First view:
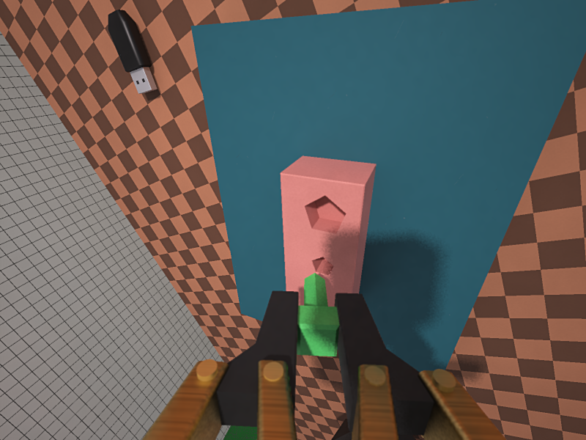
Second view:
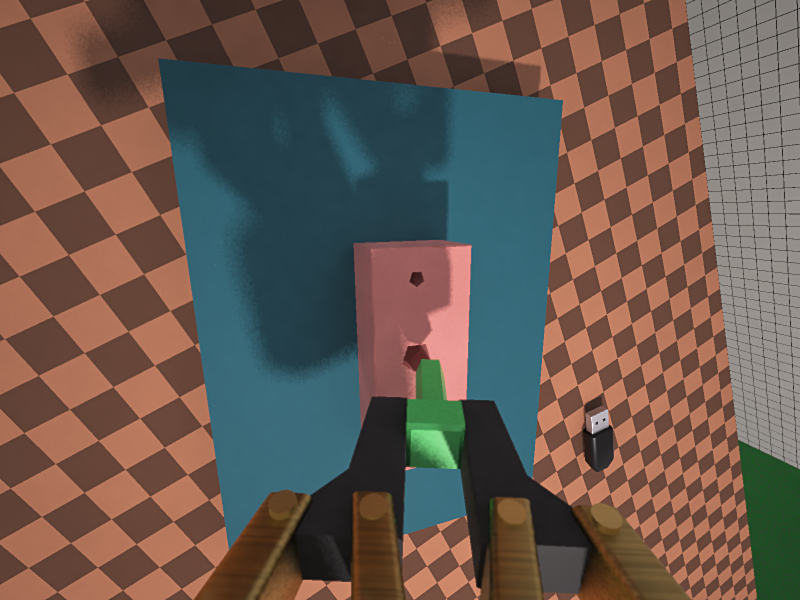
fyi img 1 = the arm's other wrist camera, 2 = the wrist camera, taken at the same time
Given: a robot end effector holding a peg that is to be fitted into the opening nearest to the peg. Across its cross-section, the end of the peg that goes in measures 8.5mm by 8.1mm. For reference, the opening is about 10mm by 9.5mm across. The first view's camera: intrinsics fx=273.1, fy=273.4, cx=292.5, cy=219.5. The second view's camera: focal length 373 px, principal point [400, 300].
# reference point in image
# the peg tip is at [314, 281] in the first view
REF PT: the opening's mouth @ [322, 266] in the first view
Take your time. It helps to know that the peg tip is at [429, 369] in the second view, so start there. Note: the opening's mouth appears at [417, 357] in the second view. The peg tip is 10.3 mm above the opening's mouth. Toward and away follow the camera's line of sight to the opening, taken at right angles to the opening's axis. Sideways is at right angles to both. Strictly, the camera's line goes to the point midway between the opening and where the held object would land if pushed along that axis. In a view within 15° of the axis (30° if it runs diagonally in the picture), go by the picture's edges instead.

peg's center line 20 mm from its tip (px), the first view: [316, 315]
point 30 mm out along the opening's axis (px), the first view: [295, 317]
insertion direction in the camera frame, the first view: [0.41, -0.47, 0.78]
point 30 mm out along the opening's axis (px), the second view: [461, 400]
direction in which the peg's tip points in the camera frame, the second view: [0.04, -0.37, 0.93]
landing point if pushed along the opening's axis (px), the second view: [417, 357]
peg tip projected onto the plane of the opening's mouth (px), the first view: [322, 266]
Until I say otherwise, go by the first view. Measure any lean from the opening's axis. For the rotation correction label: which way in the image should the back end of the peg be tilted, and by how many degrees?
Left, 17°
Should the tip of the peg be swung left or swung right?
It should be swung right.
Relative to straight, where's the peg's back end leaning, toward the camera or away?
It's leaning toward the camera.
